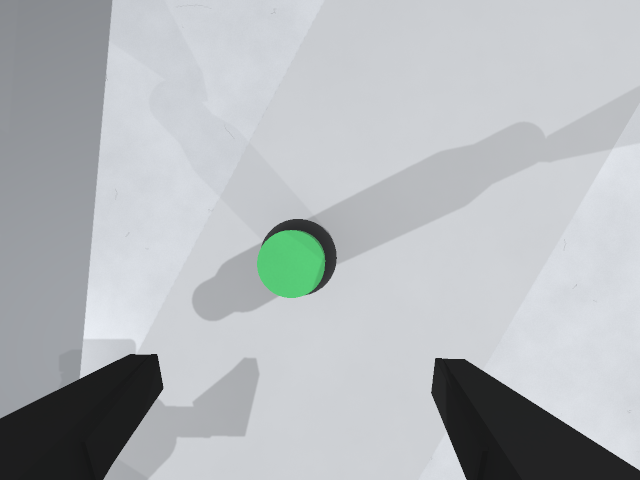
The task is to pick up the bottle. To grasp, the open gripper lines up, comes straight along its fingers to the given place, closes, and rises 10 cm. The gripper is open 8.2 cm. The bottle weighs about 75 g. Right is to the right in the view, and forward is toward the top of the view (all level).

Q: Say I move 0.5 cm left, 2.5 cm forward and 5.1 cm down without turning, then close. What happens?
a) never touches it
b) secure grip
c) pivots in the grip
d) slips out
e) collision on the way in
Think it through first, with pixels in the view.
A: Open fingertips: (208, 269) and (386, 270)
Their height above the table: 8.6 cm
Way in: clear.
The fingers overlap it by 1.7 cm from their tips.
Width at the pads: 2.7 cm
Once gripped, the pads press on it head-on.
Weight: about 75 g
Center of mass: (302, 253)
The pads can hold that.
Answer: b

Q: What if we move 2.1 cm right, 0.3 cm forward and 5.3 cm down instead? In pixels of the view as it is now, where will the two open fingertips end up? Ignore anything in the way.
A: (265, 315) and (441, 317)

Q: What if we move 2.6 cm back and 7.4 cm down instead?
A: (234, 356) and (386, 358)

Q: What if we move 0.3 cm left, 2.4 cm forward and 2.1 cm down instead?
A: (182, 280) and (405, 282)

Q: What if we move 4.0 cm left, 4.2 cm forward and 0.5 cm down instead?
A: (44, 234) and (299, 234)
